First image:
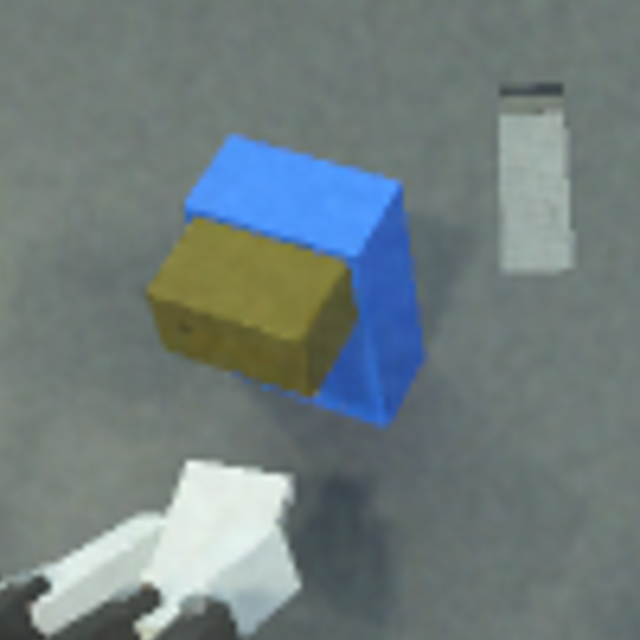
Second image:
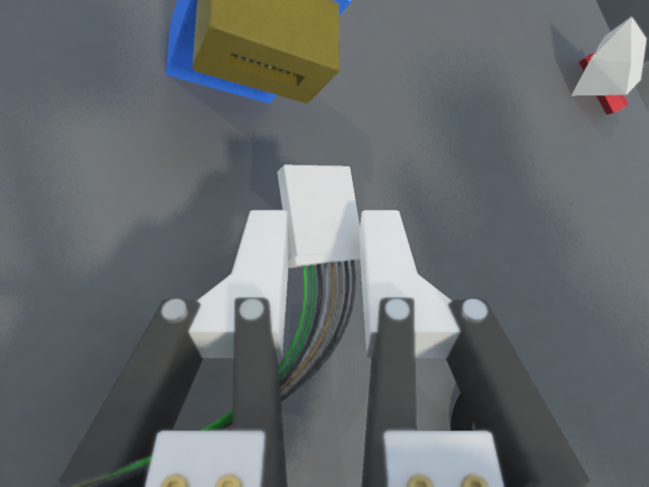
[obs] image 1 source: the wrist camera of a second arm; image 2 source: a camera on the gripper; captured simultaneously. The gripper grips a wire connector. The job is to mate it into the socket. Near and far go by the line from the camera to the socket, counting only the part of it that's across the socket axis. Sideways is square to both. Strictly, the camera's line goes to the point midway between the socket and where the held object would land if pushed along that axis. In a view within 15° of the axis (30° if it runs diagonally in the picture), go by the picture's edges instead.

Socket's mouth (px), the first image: (229, 347)
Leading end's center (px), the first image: (241, 473)
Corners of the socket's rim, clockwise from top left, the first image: (181, 323), (273, 354), (277, 370), (186, 340)
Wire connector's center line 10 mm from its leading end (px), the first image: (224, 522)
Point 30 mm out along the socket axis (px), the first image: (150, 477)
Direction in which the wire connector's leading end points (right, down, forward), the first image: [0.18, -0.79, 0.59]
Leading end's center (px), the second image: (314, 168)
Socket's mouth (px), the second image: (266, 70)
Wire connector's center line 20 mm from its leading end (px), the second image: (326, 244)
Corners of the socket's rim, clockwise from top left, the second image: (231, 52), (305, 76), (297, 86), (225, 64)
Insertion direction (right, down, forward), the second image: [0.00, -0.98, 0.22]
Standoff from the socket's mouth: 23 mm
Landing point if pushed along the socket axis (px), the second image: (314, 88)
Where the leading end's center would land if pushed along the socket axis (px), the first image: (298, 373)
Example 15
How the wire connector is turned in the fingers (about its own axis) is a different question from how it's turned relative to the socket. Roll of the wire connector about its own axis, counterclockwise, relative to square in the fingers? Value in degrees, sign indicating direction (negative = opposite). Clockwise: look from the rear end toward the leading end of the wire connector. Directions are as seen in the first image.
-29
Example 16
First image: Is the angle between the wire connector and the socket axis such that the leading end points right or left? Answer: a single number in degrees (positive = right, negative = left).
-9
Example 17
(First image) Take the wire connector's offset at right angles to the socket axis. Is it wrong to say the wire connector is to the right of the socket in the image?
No
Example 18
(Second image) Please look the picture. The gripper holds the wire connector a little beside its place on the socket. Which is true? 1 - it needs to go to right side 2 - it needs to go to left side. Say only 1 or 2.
2
